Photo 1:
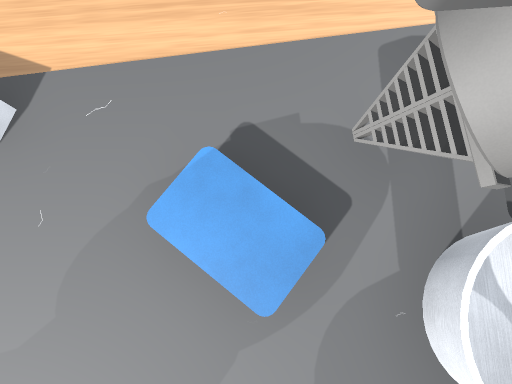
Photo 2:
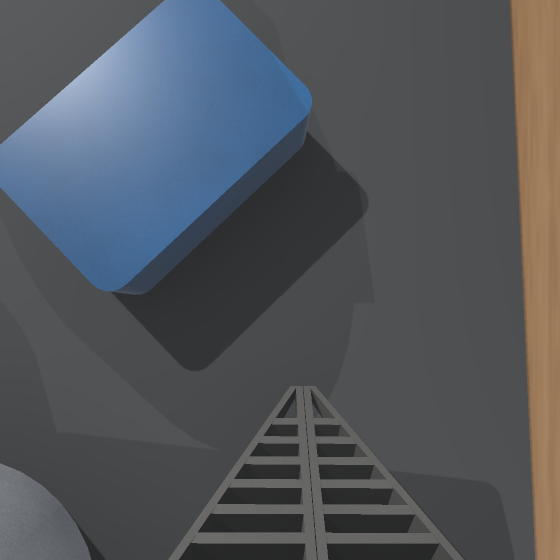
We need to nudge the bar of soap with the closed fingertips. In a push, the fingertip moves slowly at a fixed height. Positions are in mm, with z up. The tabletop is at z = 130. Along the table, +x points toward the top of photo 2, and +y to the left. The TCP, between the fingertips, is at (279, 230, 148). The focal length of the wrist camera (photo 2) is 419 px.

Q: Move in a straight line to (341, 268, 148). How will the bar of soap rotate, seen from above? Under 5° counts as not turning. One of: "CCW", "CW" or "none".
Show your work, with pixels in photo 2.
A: The push goes from (302, 391) to (179, 184).
In photo 2, it goes mostly up.
The center of mass is at (163, 149). Projected to the push's height, it's at (159, 142).
The push's line passes through the center of mass.
Pushing up, through the center of mass, slides it with almost no turn.
Answer: none

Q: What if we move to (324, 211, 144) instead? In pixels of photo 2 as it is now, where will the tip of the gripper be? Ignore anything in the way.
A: (360, 243)

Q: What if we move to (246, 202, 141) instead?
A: (392, 492)

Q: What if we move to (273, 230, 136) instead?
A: (299, 400)
